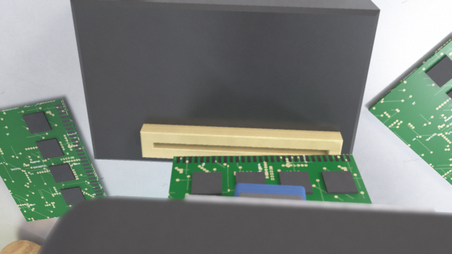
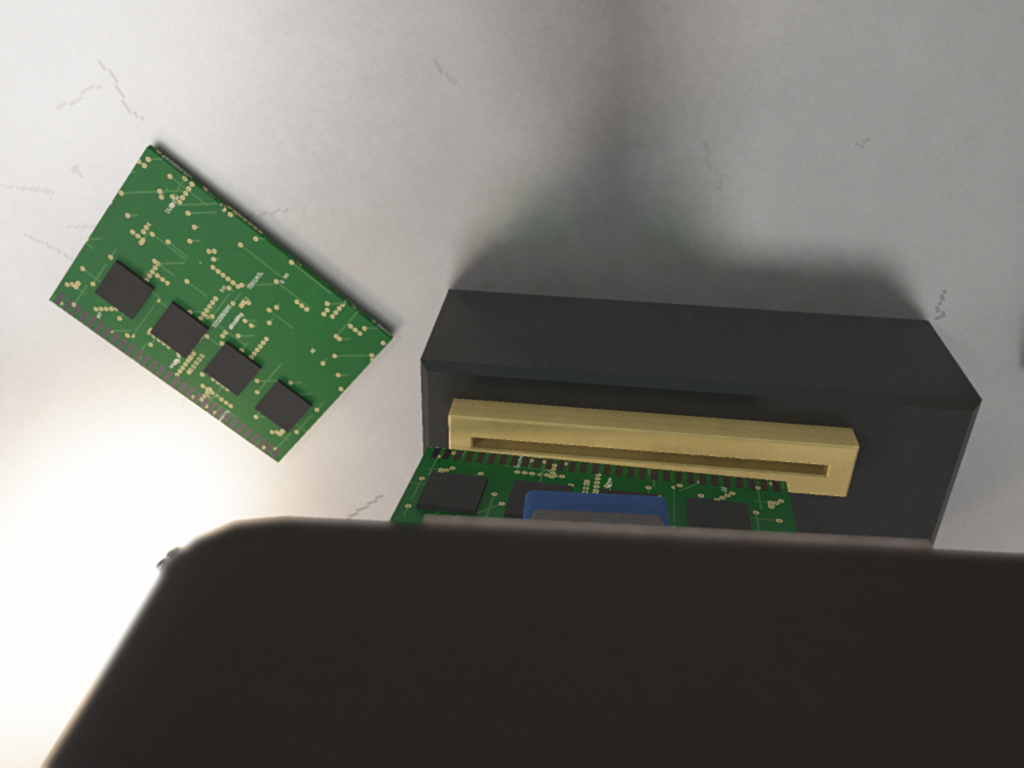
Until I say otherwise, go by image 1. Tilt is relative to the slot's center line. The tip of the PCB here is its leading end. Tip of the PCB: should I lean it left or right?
Right.
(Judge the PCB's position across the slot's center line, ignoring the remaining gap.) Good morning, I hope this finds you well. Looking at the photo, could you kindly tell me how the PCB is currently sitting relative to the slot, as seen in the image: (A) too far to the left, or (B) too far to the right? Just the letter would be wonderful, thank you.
B
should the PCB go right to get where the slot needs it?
no
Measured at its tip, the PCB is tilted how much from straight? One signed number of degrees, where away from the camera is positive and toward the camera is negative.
-5.0°
